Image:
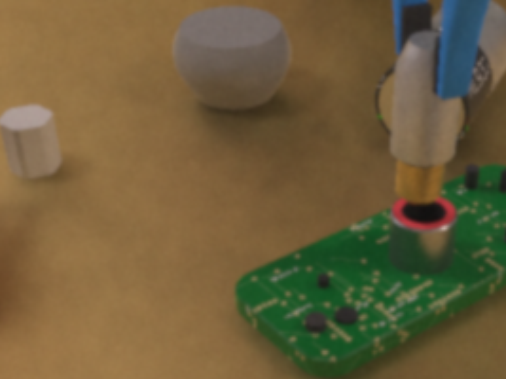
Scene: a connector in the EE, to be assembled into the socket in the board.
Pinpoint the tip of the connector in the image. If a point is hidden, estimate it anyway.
(418, 196)
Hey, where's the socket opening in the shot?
(423, 211)
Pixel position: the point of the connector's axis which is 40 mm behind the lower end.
(430, 54)
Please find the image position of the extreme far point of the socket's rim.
(424, 198)
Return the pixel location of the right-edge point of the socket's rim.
(446, 212)
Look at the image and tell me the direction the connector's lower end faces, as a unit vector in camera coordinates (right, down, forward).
[-0.05, 0.79, 0.61]
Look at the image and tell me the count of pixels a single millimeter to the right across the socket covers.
3.7
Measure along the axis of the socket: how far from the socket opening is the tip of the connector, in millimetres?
8 mm
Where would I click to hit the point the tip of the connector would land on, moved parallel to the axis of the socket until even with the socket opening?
(416, 221)
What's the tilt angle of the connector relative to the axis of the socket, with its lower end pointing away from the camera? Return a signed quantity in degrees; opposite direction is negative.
-0.4
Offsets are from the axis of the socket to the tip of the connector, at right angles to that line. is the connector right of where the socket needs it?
no
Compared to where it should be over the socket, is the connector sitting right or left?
left
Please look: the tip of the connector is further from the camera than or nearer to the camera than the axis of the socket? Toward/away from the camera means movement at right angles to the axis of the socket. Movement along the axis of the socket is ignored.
Nearer
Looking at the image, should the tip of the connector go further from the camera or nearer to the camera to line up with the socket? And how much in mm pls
Further, 5 mm
